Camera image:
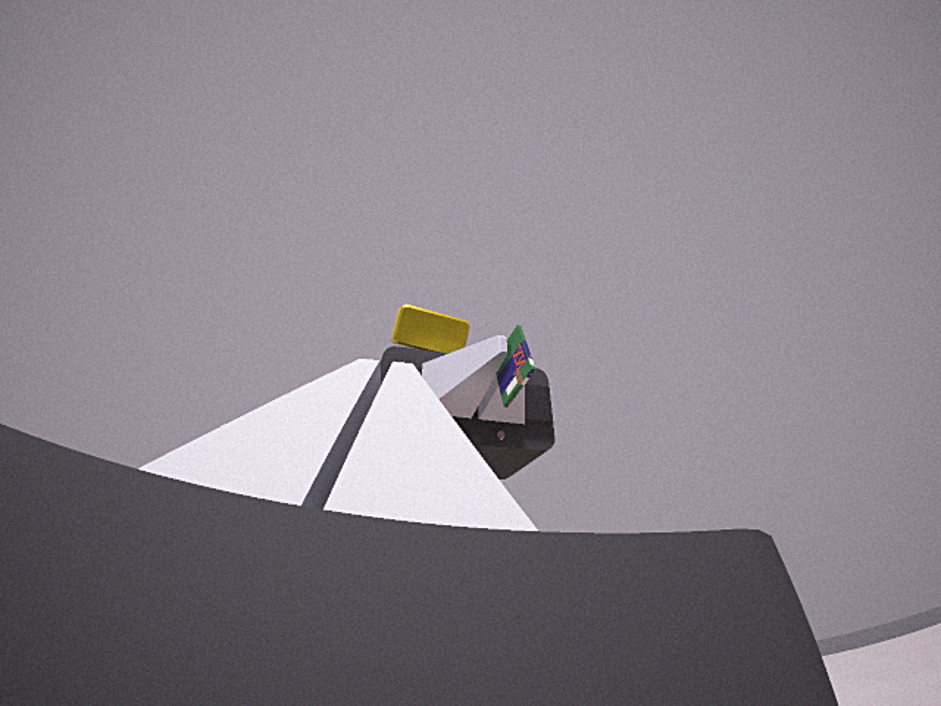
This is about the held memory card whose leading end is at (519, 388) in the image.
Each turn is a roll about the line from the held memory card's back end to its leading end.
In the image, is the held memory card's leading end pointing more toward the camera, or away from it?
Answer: toward
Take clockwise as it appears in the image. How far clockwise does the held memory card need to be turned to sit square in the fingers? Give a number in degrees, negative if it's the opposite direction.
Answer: -10
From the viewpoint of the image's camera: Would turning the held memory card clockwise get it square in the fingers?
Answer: no
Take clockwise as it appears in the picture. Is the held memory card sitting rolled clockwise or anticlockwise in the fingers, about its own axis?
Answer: clockwise
